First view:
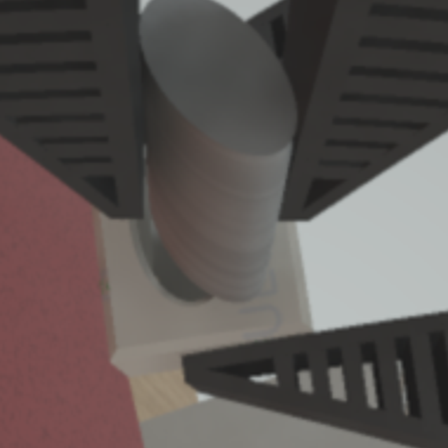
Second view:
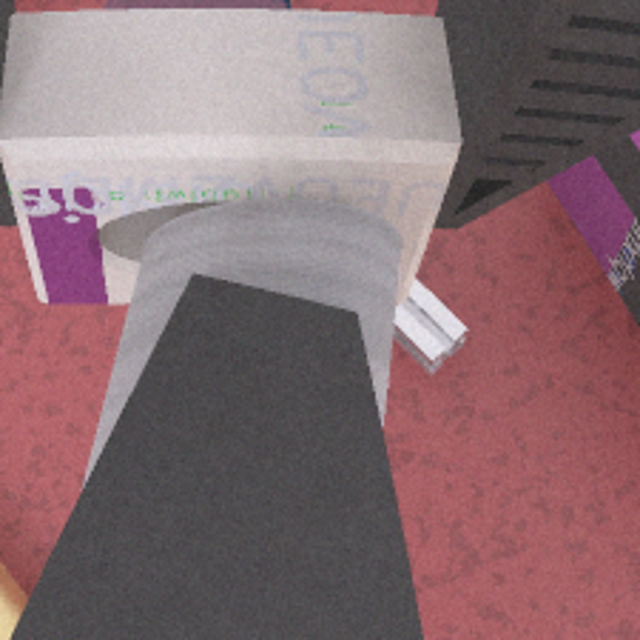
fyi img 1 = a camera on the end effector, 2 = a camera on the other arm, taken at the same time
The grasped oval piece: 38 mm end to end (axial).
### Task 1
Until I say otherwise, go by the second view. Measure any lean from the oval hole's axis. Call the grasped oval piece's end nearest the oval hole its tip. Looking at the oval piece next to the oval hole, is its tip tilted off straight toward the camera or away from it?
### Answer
Its tip is tilted off away from the camera.
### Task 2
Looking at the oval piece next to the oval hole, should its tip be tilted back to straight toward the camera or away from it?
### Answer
Its tip should be tilted back toward the camera.
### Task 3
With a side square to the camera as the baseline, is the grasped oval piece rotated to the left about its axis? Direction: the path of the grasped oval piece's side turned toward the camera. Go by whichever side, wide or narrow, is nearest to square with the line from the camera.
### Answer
yes
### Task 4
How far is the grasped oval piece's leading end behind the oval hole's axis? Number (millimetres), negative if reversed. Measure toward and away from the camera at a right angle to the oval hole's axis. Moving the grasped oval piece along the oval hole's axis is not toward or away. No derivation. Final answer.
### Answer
-3
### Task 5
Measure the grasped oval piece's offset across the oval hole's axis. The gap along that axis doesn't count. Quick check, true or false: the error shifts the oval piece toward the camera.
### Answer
True
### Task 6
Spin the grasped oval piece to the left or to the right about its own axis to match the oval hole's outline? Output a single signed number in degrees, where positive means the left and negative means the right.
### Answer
-21
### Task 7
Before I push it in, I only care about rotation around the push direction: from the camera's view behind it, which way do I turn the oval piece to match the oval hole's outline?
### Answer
Clockwise
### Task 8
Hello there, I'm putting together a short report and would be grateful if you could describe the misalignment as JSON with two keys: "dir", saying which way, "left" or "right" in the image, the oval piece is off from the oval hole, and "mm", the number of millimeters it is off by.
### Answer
{"dir": "right", "mm": 4}
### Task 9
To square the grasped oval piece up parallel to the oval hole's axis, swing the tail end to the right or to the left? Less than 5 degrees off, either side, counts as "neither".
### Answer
right
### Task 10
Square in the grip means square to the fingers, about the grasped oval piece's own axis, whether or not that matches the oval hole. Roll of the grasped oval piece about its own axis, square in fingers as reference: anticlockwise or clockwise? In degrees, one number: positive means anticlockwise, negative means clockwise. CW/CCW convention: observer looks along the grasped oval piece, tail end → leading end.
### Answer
+28
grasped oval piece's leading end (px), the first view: [206, 228]
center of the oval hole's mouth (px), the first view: [182, 214]
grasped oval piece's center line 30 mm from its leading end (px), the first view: [213, 108]
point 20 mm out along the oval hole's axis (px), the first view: [163, 166]
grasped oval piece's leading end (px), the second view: [269, 246]
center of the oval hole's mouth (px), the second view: [231, 245]
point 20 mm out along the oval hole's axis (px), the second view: [234, 426]
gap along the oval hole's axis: 2 mm
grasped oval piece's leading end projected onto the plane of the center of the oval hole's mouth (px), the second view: [269, 227]
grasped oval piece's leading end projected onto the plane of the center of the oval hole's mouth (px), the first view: [208, 233]
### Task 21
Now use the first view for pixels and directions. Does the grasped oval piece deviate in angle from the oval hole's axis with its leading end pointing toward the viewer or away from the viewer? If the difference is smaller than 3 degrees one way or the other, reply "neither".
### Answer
toward
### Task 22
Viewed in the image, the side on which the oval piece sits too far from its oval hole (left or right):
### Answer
Right
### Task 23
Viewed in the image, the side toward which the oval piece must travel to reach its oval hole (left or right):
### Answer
Left
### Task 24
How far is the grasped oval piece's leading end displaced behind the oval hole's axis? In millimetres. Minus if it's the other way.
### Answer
-4
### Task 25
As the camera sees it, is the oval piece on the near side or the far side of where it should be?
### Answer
the near side
